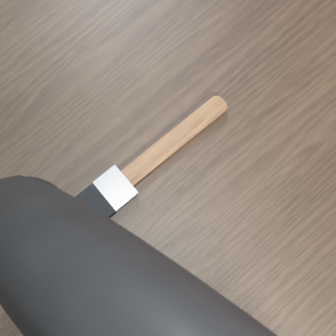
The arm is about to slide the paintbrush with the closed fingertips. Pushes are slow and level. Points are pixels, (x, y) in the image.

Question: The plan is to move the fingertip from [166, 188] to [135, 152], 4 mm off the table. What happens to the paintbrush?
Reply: It slides, and turns counterclockwise by about 20° (seen from above).
